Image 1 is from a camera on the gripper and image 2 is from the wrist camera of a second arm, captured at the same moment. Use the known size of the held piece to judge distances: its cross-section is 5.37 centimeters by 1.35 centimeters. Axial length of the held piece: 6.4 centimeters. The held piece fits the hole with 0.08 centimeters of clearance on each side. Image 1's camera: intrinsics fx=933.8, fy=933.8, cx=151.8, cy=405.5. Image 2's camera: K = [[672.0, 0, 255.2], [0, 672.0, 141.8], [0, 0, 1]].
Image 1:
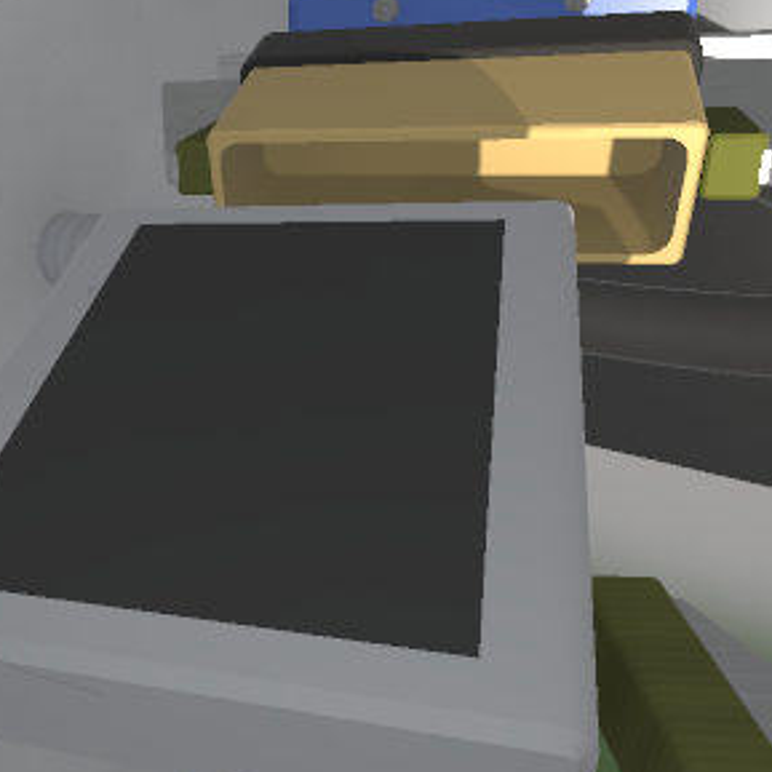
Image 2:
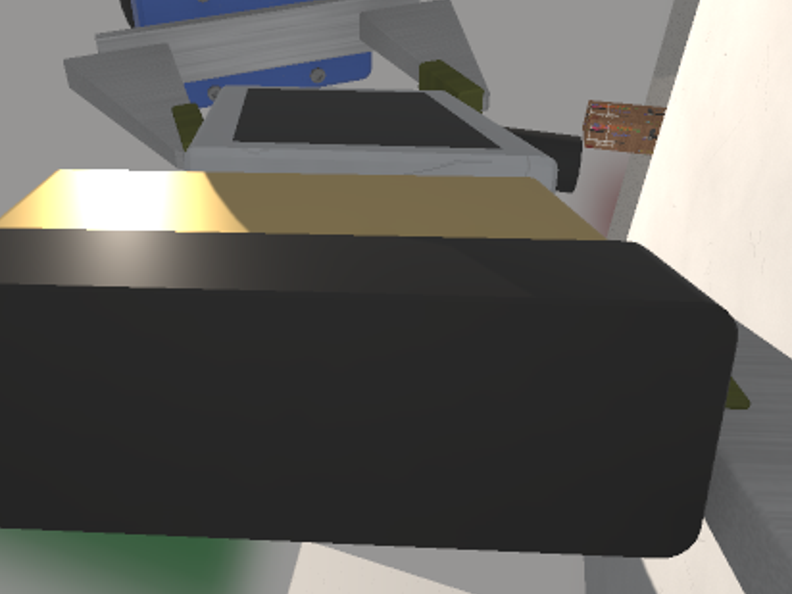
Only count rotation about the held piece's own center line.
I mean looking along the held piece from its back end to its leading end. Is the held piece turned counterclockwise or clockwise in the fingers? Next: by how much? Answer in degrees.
Counterclockwise, 9°
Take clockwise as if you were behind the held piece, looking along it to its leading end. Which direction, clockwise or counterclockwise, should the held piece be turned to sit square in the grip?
Clockwise
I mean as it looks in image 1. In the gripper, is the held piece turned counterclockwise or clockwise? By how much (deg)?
Counterclockwise, 9°
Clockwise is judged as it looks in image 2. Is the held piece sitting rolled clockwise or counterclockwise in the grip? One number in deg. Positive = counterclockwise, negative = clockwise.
-9
